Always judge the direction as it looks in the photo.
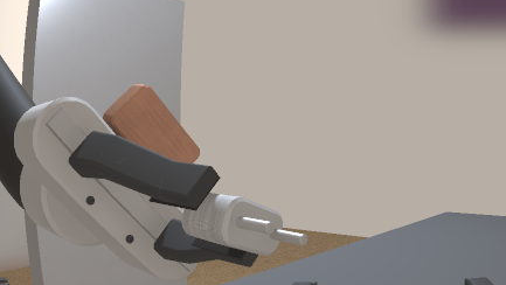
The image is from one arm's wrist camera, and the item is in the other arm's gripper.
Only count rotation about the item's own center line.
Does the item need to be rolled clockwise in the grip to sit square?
yes
